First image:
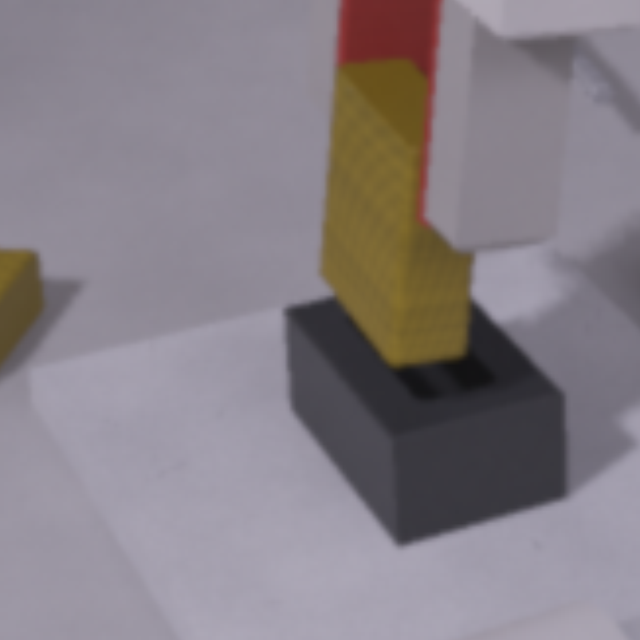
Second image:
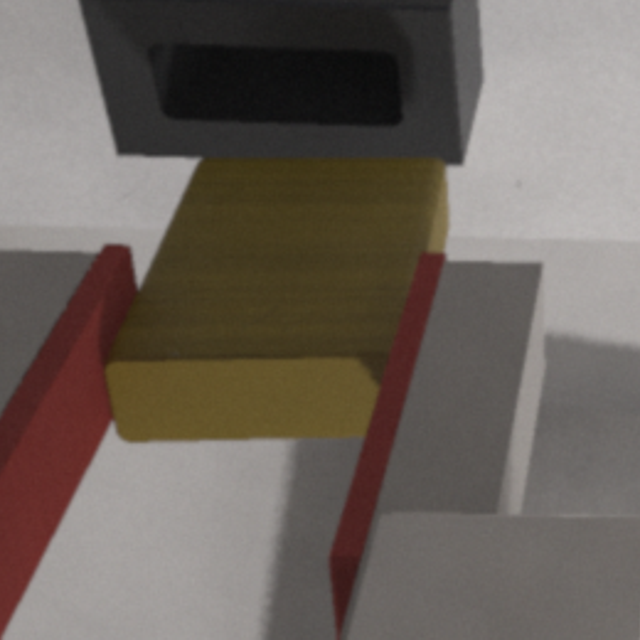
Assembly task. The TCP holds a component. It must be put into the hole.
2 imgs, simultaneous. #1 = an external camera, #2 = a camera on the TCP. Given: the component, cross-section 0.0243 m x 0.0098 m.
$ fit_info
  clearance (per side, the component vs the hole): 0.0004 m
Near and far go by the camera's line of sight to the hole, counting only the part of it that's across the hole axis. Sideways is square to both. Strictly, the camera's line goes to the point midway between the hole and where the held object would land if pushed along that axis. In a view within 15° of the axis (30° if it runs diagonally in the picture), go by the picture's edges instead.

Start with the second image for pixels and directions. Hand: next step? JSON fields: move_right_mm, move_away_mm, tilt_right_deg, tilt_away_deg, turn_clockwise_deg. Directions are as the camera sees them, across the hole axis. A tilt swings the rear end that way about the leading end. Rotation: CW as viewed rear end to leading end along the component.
{"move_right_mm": -8.2, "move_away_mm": -3.3, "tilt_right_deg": 0, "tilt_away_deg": 7, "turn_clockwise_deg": 0}
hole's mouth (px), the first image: [420, 347]
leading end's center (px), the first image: [390, 313]
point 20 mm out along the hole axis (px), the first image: [413, 201]
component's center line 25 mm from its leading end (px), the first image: [407, 122]
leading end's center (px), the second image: [326, 195]
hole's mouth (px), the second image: [278, 86]
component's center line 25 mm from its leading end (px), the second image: [266, 377]
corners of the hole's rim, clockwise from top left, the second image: [144, 42], [396, 51], [404, 127], [162, 120]
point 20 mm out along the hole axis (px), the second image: [219, 227]
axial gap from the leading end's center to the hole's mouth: 0.0095 m
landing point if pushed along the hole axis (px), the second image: [347, 131]
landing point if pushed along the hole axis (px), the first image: [394, 383]

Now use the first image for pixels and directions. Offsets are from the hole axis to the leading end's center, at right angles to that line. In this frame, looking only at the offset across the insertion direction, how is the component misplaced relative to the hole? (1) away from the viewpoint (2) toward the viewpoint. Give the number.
2

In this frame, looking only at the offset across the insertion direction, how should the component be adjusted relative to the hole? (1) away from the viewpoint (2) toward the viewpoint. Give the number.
1
